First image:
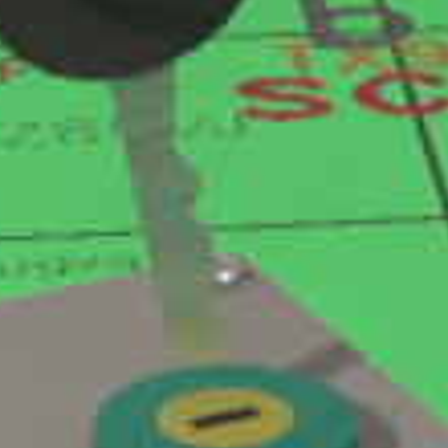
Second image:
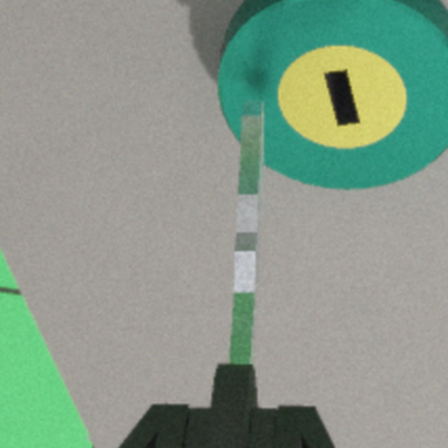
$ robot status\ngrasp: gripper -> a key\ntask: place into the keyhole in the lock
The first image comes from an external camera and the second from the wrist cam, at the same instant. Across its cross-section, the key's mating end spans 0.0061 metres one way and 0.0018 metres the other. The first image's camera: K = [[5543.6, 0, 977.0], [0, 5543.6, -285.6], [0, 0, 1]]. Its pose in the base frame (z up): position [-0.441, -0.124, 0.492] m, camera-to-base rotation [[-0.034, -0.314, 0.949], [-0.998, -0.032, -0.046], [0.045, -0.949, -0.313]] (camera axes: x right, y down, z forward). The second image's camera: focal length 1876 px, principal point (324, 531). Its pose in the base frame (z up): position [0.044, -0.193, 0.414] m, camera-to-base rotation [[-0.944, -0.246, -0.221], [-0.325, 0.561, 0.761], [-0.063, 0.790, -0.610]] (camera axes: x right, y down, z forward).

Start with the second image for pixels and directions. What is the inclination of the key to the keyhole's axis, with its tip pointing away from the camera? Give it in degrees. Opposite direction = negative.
-12
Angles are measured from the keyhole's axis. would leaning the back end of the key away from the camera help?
no
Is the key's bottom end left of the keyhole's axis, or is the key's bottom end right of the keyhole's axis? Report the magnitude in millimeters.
Left, 8.2 mm
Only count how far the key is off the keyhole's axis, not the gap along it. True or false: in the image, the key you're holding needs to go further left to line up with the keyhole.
False
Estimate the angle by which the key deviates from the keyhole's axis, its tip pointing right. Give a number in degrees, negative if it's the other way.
-3
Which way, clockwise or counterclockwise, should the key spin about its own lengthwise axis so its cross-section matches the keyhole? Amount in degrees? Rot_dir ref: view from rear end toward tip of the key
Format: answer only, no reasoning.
Counterclockwise, 12°
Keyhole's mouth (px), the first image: (225, 418)
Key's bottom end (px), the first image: (206, 359)
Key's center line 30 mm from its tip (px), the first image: (141, 71)
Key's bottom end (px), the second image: (254, 106)
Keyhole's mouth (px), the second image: (342, 97)
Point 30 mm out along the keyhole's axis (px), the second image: (321, 327)
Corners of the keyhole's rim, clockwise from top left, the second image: (323, 72), (347, 68), (360, 123), (337, 126)
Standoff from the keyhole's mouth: 2.0 mm
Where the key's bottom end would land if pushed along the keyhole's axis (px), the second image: (255, 92)
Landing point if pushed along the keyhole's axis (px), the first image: (206, 380)
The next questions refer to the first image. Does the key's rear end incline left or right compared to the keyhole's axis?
Left
